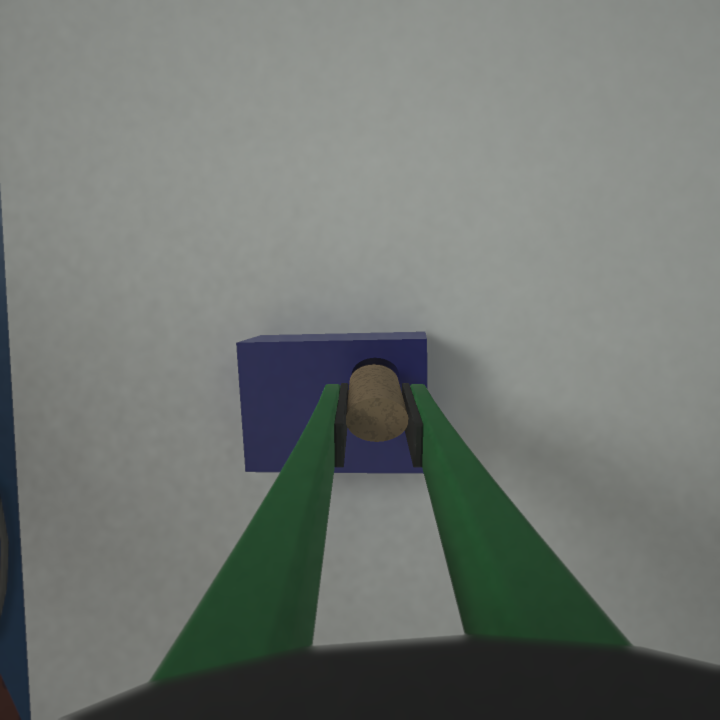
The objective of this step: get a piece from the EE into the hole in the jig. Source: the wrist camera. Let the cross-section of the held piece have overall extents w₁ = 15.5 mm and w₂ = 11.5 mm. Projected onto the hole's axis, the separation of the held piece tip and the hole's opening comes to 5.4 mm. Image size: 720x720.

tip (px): (373, 382)
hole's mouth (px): (375, 375)
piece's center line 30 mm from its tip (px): (376, 411)
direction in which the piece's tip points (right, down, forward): [0.00, -0.22, 0.97]
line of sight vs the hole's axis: 11.1 degrees
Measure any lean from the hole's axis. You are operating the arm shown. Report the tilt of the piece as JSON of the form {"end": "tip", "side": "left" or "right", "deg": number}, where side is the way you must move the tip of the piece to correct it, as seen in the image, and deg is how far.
{"end": "tip", "side": "right", "deg": 5.9}
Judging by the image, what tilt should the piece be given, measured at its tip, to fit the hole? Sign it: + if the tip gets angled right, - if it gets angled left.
5.9°
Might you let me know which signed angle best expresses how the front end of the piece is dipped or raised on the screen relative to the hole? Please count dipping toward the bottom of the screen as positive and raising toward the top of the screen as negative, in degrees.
-3.9°
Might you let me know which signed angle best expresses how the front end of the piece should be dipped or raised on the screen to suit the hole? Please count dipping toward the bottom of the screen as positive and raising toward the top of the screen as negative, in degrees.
+3.9°
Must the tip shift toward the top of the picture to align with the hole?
yes
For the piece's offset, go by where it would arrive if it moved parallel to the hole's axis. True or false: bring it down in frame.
False
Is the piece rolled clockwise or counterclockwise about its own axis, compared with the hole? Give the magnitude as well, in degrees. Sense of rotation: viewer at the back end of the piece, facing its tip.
clockwise, 2.0 degrees
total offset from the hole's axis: 0.13 cm
